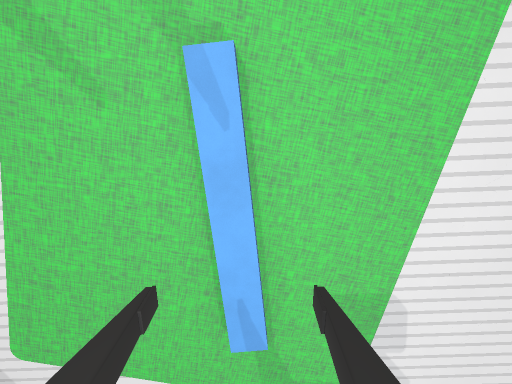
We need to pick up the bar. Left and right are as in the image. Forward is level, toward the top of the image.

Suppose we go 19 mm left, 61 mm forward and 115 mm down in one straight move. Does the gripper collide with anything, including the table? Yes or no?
Yes
